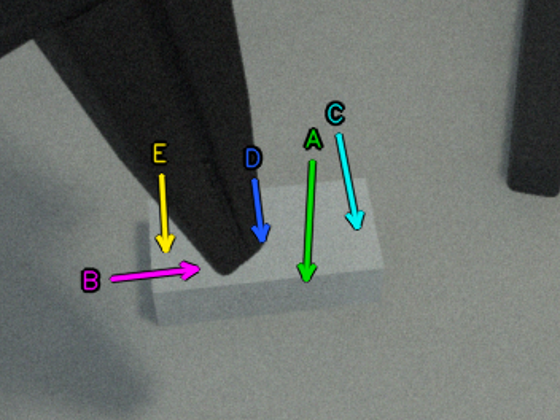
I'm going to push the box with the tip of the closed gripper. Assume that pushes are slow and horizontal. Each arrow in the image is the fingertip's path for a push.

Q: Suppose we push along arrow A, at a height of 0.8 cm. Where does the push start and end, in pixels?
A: From (312, 162) to (306, 278)

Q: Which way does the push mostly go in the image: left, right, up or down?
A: down

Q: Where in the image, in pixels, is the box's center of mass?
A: (264, 250)

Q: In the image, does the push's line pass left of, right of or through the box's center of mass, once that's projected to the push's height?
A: Right of it

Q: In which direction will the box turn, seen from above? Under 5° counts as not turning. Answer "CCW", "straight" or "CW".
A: CW
